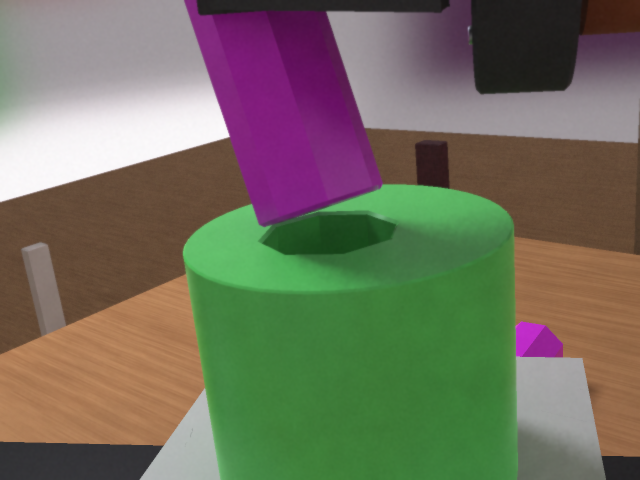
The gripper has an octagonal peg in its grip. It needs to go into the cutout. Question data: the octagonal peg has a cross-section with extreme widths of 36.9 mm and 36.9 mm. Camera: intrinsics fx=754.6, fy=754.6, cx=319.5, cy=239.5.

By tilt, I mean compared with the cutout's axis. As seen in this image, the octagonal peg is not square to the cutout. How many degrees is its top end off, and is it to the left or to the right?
13 degrees, to the left

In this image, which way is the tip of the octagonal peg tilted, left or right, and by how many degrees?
Right, 13 degrees

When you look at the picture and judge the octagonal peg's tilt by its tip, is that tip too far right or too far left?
The tip is too far right.

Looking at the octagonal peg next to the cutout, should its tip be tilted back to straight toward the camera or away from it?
Its tip should be tilted back away from the camera.

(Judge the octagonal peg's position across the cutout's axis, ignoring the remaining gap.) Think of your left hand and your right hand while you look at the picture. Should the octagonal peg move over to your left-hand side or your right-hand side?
It should move over to the right-hand side.

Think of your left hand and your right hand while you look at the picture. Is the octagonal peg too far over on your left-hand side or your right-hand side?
It's too far over on the left-hand side.
